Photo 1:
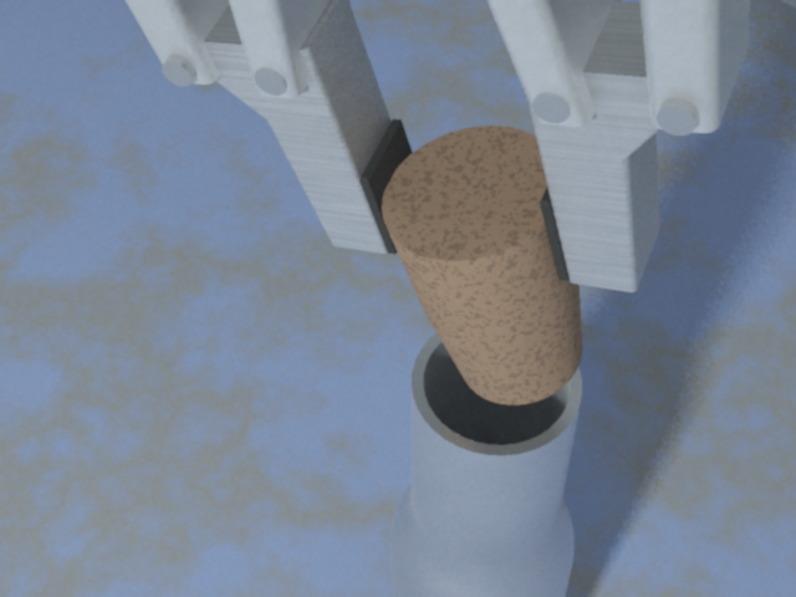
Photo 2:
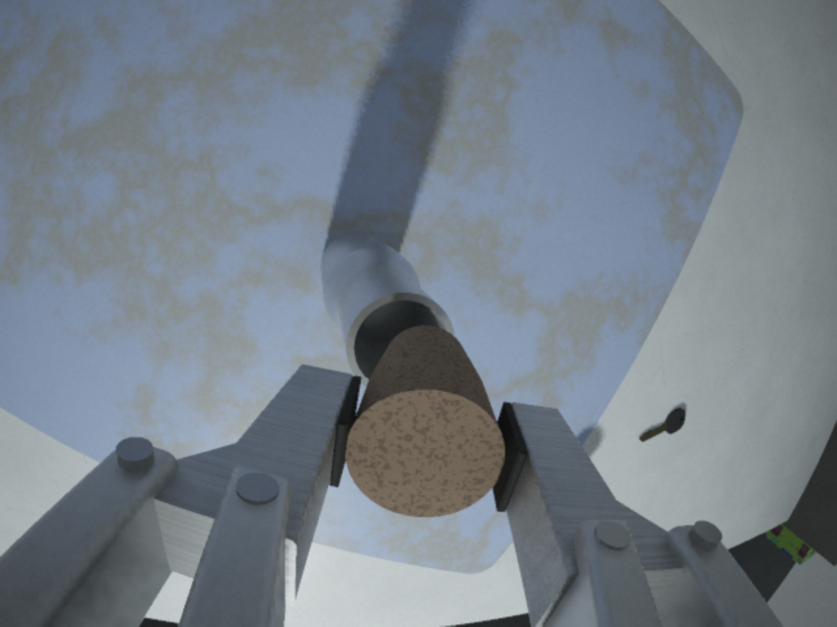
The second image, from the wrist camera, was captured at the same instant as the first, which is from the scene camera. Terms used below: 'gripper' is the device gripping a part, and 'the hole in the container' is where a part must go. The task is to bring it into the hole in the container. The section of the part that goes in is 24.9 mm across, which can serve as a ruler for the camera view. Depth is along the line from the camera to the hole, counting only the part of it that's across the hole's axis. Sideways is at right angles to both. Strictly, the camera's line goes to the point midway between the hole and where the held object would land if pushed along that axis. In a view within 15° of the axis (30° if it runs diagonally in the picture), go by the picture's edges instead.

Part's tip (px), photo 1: (520, 353)
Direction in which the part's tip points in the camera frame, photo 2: [0.01, -0.29, 0.96]

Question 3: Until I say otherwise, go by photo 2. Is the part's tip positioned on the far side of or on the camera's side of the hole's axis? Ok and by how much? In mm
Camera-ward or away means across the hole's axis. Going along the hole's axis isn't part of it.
Far side, 2.7 mm

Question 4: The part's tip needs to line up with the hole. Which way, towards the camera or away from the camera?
Towards
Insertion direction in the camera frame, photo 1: [0.01, 0.61, 0.79]
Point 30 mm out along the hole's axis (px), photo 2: (431, 397)

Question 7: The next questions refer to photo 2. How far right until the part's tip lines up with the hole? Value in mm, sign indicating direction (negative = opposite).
-2.7

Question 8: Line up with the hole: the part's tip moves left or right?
Left
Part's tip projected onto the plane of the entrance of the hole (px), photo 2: (415, 349)
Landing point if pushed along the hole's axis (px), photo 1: (516, 390)
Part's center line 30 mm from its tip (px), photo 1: (484, 233)
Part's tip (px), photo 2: (425, 365)
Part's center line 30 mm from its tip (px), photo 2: (425, 430)
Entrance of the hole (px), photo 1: (496, 381)
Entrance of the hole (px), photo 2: (401, 346)
